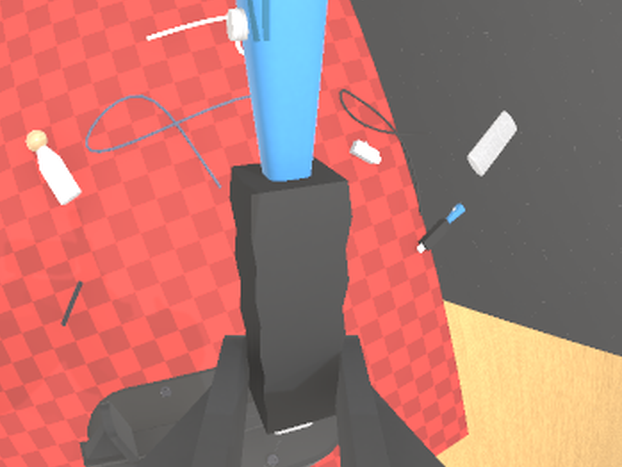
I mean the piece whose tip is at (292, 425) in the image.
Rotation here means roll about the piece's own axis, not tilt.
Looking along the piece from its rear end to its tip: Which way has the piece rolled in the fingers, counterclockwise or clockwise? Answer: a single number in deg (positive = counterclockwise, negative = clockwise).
+19.3
